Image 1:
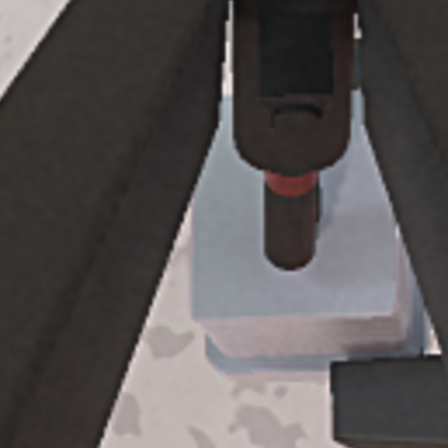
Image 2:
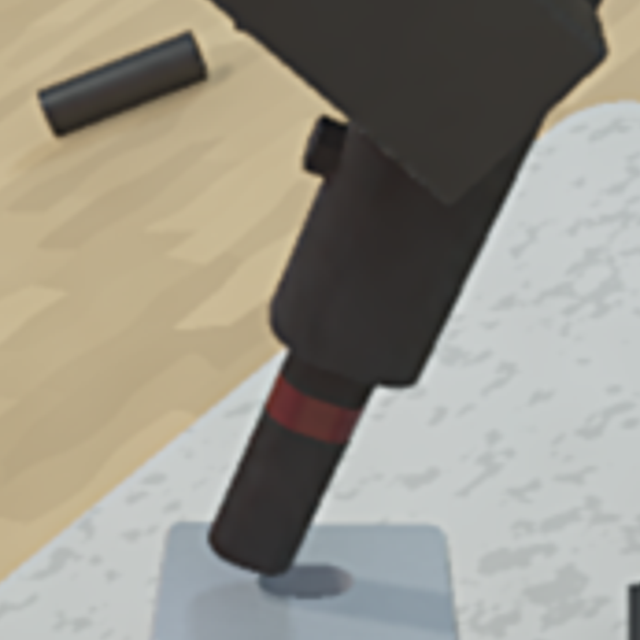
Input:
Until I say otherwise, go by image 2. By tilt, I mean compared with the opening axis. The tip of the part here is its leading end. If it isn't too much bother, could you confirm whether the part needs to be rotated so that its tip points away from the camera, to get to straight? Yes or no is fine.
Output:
No
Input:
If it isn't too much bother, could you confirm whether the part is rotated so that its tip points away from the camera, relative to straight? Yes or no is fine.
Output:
Yes
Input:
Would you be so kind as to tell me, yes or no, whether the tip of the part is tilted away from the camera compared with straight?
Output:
Yes
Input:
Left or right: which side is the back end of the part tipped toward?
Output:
Right
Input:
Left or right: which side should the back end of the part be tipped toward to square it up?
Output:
Left
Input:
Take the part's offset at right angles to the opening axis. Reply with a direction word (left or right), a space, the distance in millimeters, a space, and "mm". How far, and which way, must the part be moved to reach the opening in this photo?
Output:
right 3.8 mm
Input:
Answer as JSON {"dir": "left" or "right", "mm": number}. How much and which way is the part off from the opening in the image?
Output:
{"dir": "left", "mm": 3.8}
